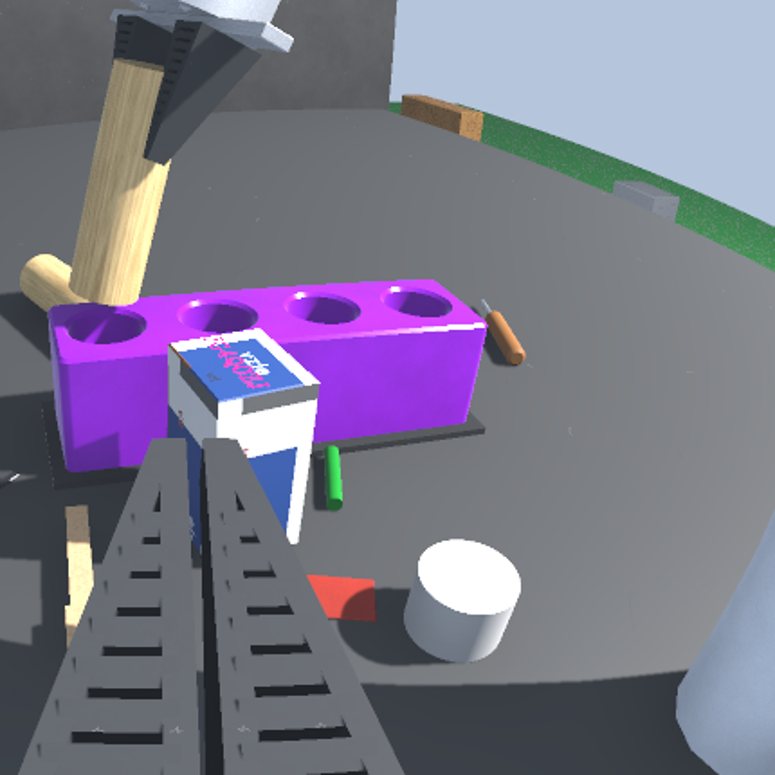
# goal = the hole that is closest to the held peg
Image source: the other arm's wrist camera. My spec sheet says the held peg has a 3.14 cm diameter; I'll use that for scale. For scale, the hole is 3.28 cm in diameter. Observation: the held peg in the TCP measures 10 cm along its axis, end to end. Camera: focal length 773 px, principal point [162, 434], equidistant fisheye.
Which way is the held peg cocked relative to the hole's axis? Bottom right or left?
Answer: left

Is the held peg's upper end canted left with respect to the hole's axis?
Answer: no

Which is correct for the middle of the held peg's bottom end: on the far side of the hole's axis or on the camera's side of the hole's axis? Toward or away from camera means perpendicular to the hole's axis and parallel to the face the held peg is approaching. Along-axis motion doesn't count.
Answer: far side
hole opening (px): [105, 325]
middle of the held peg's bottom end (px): [103, 290]
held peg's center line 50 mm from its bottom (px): [126, 182]
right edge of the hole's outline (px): [142, 323]
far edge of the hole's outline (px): [104, 309]
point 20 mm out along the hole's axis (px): [103, 282]
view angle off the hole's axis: 64.4 deg
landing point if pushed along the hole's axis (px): [104, 313]
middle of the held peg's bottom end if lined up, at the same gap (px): [104, 301]
